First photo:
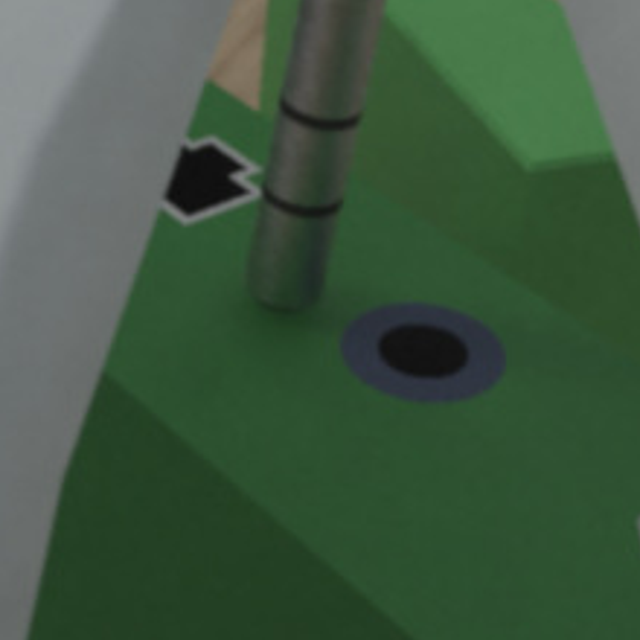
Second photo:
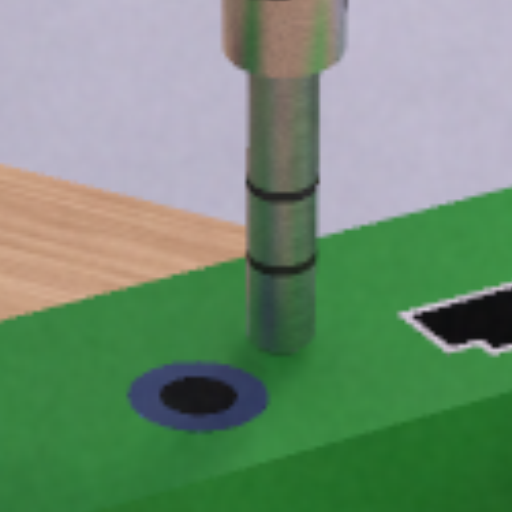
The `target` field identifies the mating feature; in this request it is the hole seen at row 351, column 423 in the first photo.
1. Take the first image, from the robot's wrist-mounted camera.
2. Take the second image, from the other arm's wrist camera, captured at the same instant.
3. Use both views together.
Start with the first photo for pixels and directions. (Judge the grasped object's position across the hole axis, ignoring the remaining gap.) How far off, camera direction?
4.9 mm too far from the camera.
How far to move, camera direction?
4.9 mm toward the camera.
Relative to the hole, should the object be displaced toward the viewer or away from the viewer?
Toward the viewer
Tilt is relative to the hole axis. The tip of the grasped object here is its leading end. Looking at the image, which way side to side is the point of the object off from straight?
Left
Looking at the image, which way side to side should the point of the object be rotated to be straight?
Right
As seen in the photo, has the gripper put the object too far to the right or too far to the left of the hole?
It has put it too far to the left.
